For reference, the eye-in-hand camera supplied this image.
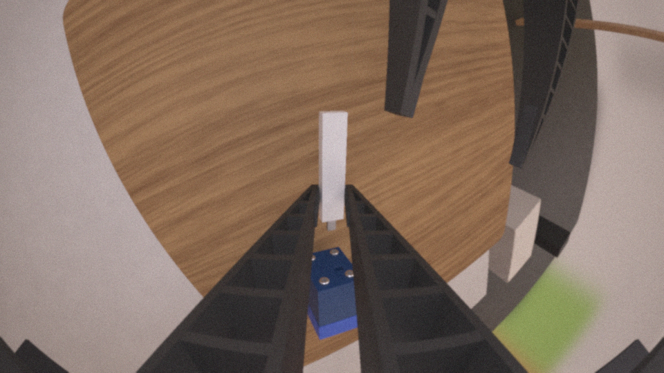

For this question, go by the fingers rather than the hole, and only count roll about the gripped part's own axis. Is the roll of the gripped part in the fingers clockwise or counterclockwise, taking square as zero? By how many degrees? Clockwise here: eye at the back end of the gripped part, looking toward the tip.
Hard to tell from this view: probably between 2° clockwise and 47° counterclockwise. A closer look or another angle would help.

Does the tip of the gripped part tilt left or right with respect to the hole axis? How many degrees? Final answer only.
1° left

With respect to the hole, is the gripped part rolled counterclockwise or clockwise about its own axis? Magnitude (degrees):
Hard to tell from this view: probably between 43° clockwise and 5° counterclockwise. A closer look or another angle would help.

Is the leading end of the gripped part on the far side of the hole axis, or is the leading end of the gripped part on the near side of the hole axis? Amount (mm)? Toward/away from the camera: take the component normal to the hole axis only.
3.1 mm to the far side

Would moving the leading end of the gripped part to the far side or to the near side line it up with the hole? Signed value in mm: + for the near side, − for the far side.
3.1

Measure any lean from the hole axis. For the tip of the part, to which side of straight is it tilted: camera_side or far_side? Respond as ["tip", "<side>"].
["tip", "far_side"]

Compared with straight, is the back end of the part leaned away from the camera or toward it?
Toward the camera

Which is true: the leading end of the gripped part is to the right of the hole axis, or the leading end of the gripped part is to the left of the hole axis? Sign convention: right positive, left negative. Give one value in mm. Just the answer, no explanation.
-4.4

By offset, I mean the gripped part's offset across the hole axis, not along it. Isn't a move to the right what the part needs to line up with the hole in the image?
Yes

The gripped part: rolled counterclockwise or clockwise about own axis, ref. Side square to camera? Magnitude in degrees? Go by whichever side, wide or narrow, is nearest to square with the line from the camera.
Unclear from this view: probably between 8° counterclockwise and 57° counterclockwise. A closer look or another angle would help.
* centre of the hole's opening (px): (338, 268)
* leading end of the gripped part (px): (331, 229)
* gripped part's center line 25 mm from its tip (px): (331, 185)
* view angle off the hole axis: 49°
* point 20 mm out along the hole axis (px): (339, 239)
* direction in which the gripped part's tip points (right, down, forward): [-0.02, 0.91, 0.42]
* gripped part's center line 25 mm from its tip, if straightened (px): (331, 184)
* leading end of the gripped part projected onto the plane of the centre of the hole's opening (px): (330, 264)
